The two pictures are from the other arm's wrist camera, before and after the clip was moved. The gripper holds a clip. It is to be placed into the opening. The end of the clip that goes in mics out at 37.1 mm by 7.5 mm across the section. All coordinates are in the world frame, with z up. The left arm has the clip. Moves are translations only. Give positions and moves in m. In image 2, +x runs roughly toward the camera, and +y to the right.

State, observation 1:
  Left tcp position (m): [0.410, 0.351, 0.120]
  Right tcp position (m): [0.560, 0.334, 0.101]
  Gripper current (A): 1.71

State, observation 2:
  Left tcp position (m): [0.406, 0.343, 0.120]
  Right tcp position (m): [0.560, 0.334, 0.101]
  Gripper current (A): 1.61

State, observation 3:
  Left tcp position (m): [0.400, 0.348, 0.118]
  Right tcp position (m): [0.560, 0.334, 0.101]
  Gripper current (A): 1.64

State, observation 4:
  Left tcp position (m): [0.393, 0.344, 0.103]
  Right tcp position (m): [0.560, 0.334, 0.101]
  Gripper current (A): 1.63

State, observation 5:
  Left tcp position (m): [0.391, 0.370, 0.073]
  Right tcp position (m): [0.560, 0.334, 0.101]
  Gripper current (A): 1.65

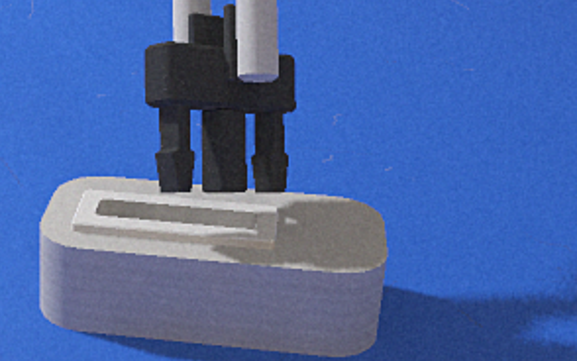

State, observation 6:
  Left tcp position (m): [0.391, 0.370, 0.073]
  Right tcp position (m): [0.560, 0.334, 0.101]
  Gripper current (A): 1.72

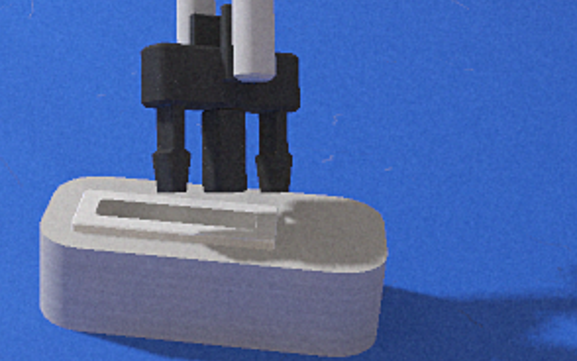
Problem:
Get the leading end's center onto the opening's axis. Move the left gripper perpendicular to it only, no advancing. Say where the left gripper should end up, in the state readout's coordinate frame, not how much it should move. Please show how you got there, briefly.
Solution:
Now at [0.391, 0.370, 0.073]
Move by [-0.002, -0.011, 0.000]
x: 0.391 - 0.002 = 0.389
y: 0.370 - 0.011 = 0.359
z: 0.073 + 0.000 = 0.073
Final answer: [0.389, 0.359, 0.073]
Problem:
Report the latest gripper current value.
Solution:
1.72 A
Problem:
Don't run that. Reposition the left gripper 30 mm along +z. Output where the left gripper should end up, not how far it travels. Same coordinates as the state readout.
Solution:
[0.391, 0.370, 0.103]
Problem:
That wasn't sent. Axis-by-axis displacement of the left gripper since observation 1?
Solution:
[-0.019, 0.019, -0.047]
